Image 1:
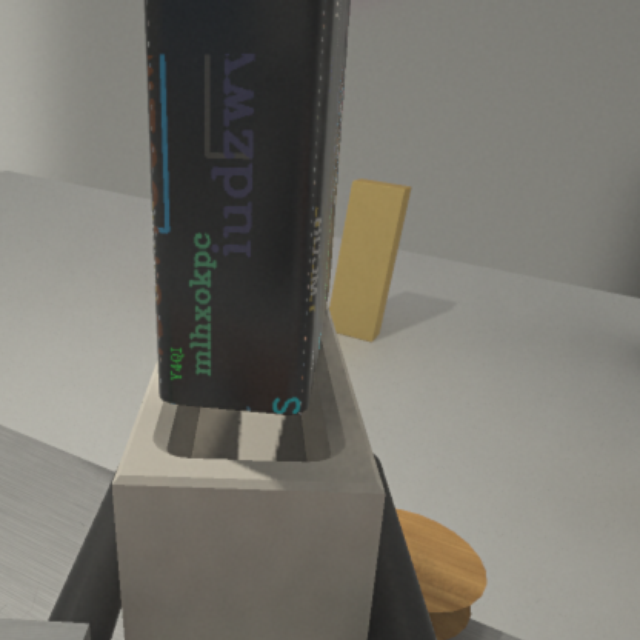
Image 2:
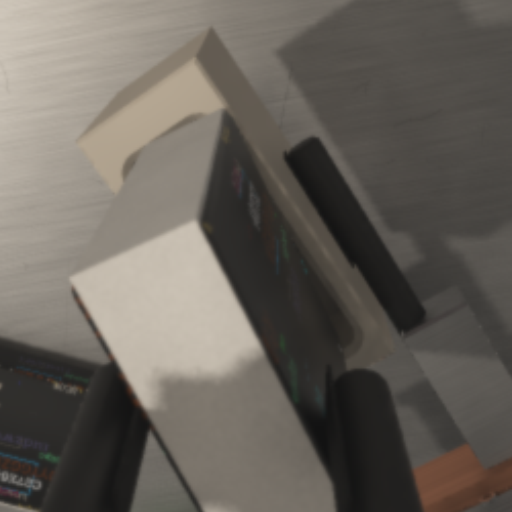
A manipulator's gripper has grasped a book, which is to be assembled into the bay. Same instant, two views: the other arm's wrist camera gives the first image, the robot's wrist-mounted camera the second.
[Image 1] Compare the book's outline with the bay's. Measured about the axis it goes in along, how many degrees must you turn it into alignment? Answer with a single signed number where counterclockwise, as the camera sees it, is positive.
+8.3 degrees

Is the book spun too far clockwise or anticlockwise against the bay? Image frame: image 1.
clockwise

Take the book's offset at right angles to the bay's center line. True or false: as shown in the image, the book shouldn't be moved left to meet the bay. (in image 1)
False

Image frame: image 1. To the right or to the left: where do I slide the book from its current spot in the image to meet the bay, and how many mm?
To the left, 2.1 mm

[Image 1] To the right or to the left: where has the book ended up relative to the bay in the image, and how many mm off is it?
To the right, 2.1 mm

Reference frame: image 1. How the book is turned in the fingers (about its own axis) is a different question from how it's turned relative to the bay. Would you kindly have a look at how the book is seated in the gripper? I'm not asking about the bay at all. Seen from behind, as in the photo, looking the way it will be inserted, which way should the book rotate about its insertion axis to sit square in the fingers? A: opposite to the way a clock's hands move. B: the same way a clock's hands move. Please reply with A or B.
B

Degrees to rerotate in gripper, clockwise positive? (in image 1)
+26.0°

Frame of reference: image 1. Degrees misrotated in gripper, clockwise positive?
-26.0°

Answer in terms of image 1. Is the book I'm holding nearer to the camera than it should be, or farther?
It's farther than it should be.

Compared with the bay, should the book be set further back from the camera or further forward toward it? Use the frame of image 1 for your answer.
Further forward
